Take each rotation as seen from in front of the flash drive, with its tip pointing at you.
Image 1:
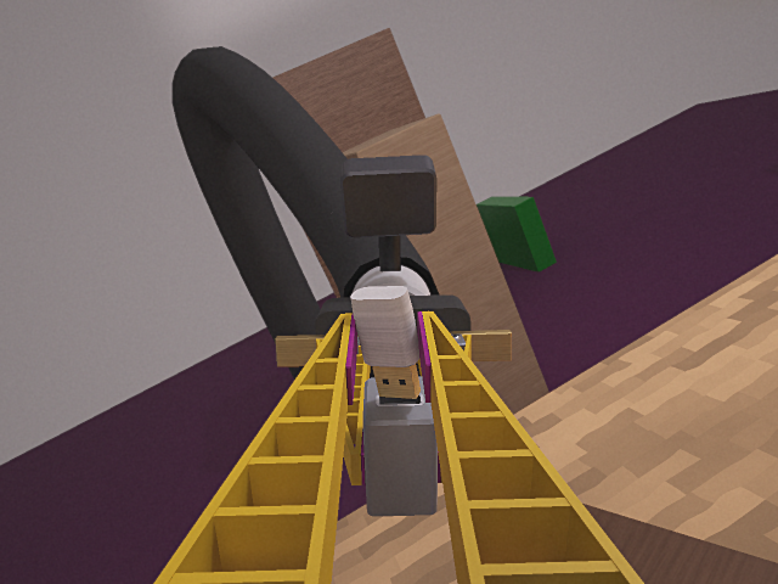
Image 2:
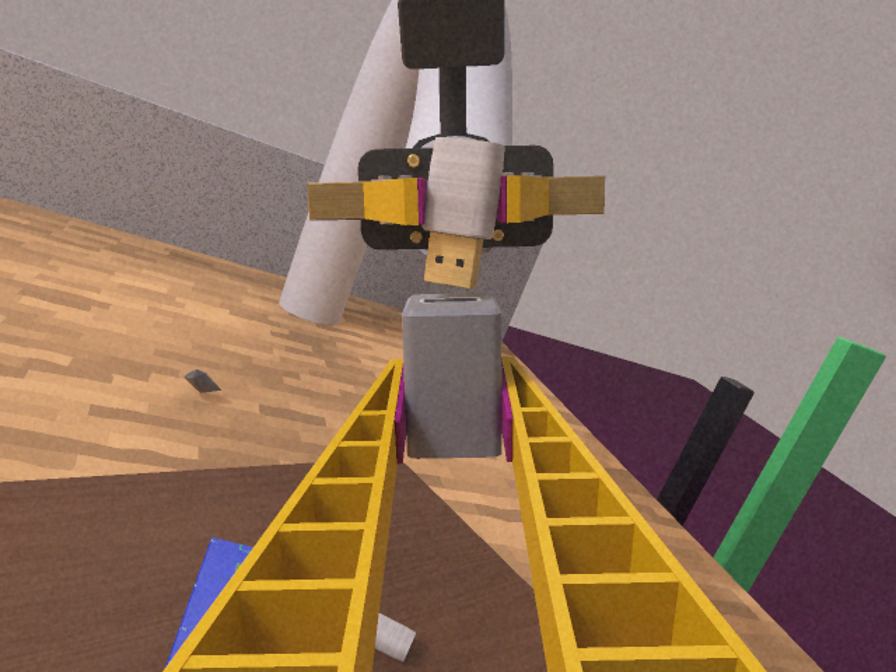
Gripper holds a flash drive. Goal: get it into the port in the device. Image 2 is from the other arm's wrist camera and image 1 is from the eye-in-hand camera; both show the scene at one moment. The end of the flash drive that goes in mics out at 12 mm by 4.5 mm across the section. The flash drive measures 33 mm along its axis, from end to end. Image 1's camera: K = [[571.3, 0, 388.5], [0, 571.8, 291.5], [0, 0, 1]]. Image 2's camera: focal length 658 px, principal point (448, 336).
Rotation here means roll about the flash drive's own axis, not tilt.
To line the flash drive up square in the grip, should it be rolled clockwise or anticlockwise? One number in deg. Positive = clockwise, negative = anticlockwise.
22
